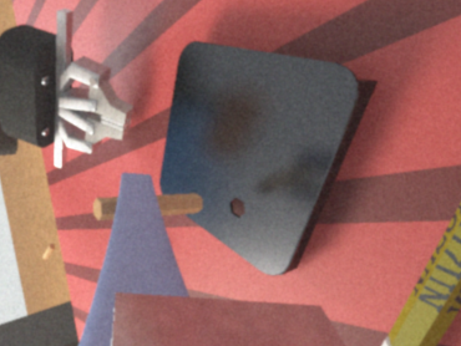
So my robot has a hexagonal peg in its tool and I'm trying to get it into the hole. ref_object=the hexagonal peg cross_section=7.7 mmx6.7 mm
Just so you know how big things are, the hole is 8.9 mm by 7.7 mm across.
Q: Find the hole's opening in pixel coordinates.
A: (237, 207)
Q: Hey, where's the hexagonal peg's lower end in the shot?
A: (197, 203)
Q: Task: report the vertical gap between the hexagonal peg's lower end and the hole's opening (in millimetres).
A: 19.9
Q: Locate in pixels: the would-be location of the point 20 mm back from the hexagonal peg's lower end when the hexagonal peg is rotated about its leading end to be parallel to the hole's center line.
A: (156, 212)
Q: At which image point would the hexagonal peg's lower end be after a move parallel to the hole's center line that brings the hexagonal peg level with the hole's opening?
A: (232, 195)
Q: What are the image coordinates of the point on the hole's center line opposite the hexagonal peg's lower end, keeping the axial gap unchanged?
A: (202, 216)
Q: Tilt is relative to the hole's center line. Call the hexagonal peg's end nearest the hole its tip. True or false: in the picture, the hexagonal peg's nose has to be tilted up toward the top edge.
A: True
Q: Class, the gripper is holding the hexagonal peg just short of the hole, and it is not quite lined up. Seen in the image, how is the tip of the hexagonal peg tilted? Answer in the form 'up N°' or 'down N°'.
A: down 7.2°
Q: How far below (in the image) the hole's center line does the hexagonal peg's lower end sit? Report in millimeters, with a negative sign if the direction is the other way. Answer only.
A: -5.6
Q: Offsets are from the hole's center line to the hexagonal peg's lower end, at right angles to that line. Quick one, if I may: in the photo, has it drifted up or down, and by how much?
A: Up, 5.6 mm
